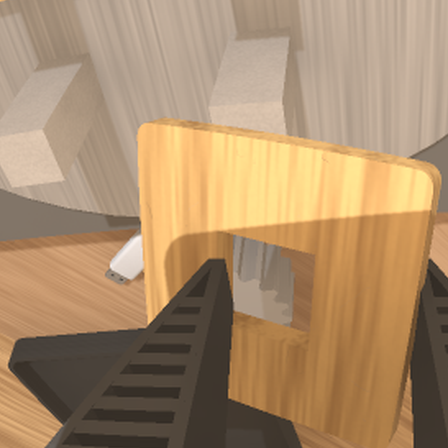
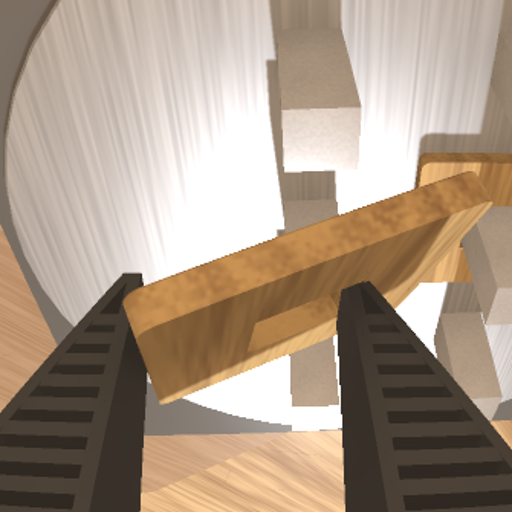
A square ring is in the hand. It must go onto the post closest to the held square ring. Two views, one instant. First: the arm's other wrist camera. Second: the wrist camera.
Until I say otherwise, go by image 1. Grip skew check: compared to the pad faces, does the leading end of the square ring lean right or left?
right
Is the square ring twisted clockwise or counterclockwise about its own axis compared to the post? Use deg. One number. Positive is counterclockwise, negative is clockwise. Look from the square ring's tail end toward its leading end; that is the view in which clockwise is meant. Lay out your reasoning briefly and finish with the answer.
Across its leading end, its midline runs from (159, 247) to (418, 318)
Matched to the post, that would run from (160, 254) to (420, 309)
So it's rolled about 4° clockwise
So: -4
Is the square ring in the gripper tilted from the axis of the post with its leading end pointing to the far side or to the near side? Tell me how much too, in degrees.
far side, 20 degrees
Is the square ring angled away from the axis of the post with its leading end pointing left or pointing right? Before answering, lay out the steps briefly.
Leading end at (277, 278)
10 mm back along its center line: (244, 307)
If it were straight, that would be at (273, 332)
The difference has a component of 32.0 px left
At about 7.11 px/mm, that's 32.0 / 7.11 = 4.5 mm
Its tail end leans asin(4.5 / 10) = 27° that way, so its leading end points right
So: right
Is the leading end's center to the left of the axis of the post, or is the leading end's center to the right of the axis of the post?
right
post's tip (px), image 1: (250, 133)
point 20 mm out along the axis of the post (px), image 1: (239, 201)
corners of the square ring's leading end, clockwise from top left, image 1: (155, 115), (444, 165), (396, 436), (167, 356)
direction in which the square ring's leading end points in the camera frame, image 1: [0.39, -0.44, 0.81]
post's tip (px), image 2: (321, 140)
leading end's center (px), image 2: (289, 290)
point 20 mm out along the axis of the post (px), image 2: (331, 213)
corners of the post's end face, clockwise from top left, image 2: (281, 109), (361, 107), (358, 169), (284, 172)
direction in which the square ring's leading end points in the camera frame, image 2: [-0.39, -0.89, 0.22]
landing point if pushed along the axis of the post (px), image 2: (280, 137)
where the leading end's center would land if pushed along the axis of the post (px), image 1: (288, 135)
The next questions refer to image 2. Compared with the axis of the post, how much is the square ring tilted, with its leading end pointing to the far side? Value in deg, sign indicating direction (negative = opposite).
-26
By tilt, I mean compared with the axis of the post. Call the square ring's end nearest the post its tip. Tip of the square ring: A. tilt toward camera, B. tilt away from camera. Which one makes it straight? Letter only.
B
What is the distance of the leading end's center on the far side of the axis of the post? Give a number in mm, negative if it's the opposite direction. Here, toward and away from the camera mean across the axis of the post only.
-1.7
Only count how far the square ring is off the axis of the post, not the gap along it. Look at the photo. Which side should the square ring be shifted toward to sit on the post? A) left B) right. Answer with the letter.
B
